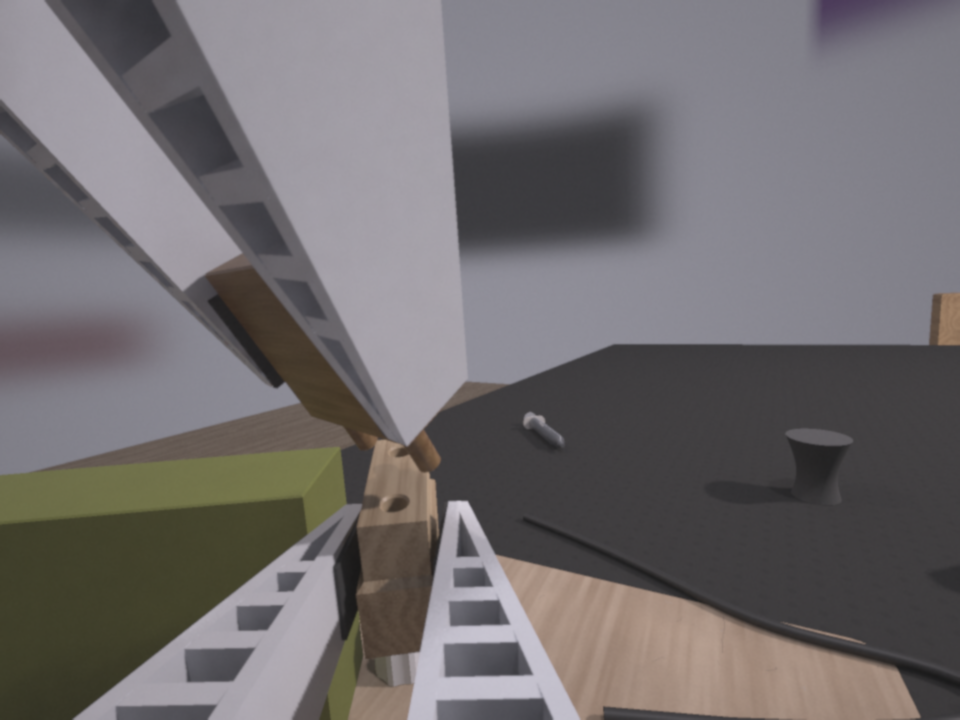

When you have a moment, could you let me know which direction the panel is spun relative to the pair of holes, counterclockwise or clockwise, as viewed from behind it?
Counterclockwise
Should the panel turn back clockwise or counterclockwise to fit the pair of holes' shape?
clockwise
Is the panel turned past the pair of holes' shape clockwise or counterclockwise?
counterclockwise
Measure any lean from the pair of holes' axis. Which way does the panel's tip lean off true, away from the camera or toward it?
Away
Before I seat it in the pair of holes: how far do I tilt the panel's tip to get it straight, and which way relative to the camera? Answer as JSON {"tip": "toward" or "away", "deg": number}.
{"tip": "toward", "deg": 9}
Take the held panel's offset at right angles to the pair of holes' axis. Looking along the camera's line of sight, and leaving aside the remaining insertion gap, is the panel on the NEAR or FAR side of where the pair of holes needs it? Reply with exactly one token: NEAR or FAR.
NEAR
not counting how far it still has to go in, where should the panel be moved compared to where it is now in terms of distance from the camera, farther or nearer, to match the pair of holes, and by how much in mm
farther, 1.8 mm
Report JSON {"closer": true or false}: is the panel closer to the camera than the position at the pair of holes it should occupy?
{"closer": true}
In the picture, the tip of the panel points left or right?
right
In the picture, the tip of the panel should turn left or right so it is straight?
left
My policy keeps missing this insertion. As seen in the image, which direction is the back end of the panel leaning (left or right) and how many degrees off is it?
Left, 22 degrees
